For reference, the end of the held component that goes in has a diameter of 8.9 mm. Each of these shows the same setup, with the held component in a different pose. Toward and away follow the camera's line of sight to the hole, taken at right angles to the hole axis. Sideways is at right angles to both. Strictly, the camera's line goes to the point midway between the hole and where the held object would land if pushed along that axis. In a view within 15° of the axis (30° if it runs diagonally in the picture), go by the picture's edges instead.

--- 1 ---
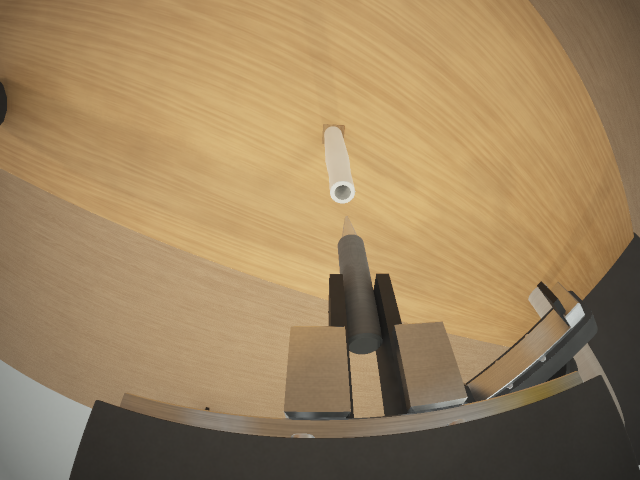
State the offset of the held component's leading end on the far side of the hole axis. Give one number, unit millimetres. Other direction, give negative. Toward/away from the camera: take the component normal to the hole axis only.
0
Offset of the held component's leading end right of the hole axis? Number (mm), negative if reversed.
0
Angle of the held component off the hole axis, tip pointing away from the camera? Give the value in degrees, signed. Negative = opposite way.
0.0
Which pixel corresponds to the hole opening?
(342, 192)
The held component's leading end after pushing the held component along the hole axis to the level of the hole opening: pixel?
(342, 192)

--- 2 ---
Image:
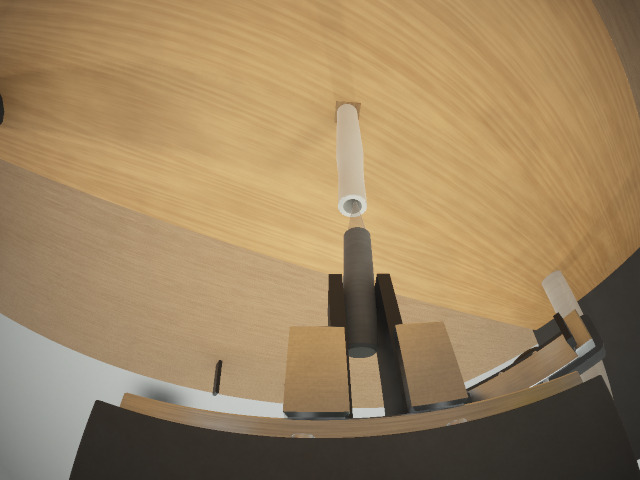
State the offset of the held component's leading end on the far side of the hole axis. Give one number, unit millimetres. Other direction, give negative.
-6
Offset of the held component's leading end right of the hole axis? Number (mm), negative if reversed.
1
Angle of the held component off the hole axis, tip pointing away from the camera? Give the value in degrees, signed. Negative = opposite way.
0.0
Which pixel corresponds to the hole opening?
(352, 206)
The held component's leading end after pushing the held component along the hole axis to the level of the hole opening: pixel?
(354, 197)

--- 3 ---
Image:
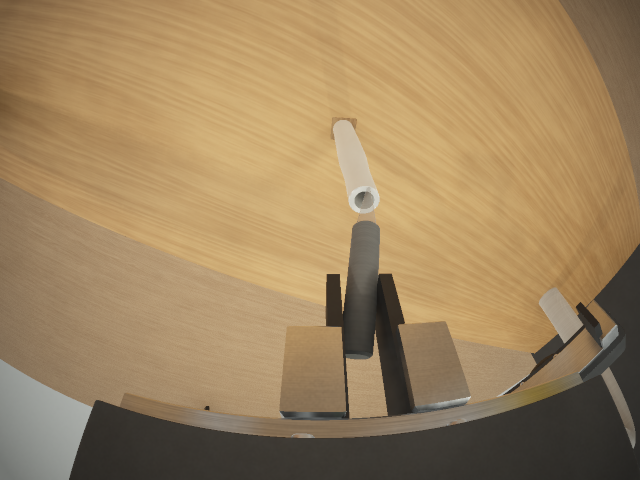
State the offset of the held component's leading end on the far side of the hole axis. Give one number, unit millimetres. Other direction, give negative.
-6
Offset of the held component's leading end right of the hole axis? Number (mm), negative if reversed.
4
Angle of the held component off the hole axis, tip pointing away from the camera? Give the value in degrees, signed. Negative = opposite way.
-16.4
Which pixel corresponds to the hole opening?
(364, 200)
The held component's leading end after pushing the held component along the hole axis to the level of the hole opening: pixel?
(368, 187)

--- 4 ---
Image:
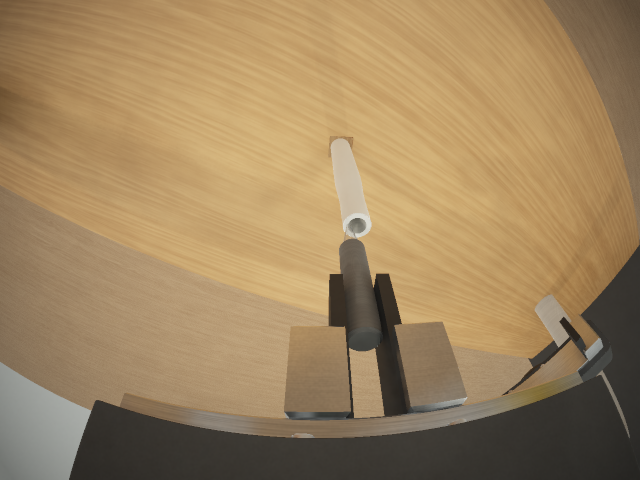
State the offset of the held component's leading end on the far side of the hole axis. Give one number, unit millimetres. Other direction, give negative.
-2
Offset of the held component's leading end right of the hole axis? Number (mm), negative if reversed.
-5
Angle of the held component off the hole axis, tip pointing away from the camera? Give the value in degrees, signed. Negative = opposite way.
5.2
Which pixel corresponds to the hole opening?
(357, 225)
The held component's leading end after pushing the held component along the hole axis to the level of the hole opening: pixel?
(348, 225)

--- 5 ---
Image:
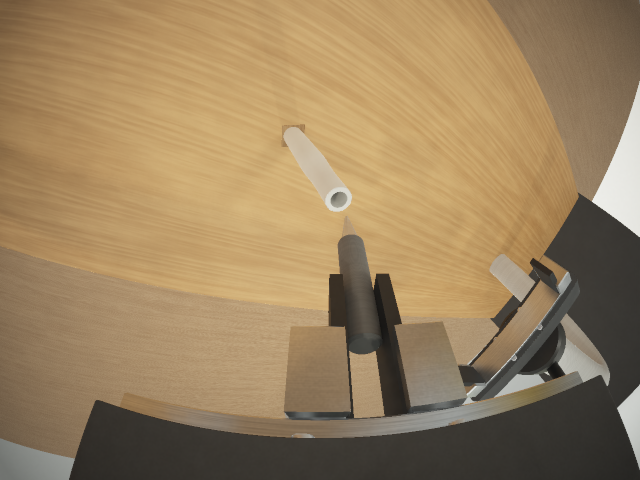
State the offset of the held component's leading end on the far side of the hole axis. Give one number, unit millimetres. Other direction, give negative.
3
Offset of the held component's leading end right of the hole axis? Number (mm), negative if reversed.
-2
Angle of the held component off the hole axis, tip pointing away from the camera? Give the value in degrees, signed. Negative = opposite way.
8.4
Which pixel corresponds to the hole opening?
(338, 199)
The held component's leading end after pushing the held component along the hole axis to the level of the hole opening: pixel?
(338, 205)

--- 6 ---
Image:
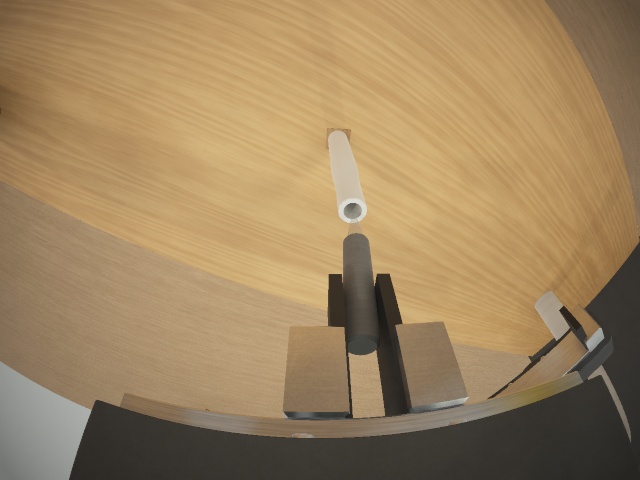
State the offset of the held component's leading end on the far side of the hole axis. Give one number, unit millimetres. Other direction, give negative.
0
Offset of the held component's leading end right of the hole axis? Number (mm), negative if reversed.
0
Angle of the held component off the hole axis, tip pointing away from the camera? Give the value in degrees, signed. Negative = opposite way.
-0.8
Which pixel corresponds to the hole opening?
(352, 211)
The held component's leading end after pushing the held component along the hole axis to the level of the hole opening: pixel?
(353, 211)

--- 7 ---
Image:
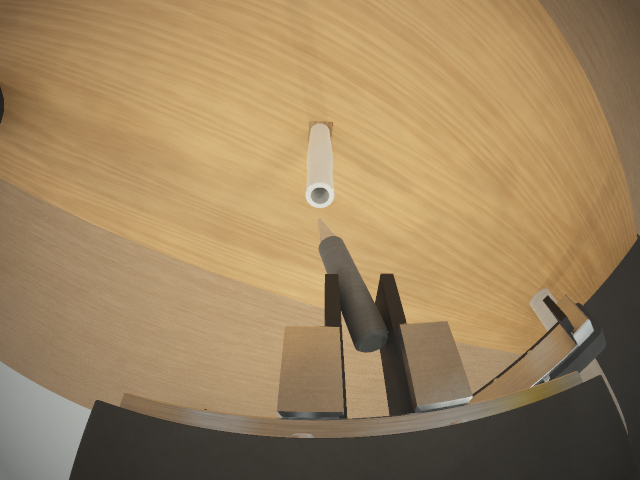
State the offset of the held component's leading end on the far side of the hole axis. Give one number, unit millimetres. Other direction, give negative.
9
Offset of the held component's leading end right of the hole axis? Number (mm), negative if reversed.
0
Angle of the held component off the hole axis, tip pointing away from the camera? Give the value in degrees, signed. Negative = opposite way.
0.9
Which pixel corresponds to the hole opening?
(319, 195)
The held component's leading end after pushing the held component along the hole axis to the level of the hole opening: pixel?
(319, 210)

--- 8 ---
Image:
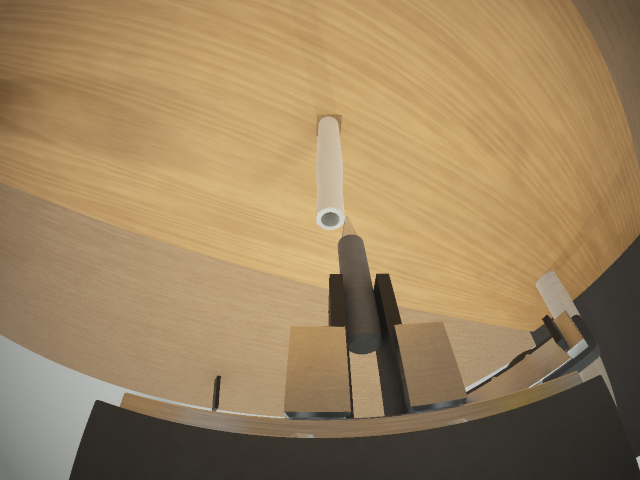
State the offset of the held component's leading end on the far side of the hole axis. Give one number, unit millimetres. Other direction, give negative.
-2
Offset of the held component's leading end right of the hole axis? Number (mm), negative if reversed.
8
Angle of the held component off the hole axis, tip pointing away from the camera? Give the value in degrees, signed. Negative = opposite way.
7.6
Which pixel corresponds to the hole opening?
(330, 219)
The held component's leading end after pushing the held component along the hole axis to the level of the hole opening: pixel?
(346, 215)
